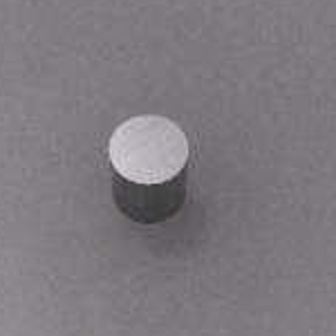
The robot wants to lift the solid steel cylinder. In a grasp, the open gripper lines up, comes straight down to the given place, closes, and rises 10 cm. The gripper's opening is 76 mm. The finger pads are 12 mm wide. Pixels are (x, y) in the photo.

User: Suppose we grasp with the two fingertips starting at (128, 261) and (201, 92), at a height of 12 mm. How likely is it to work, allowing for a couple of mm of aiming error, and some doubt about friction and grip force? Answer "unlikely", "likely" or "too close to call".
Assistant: likely
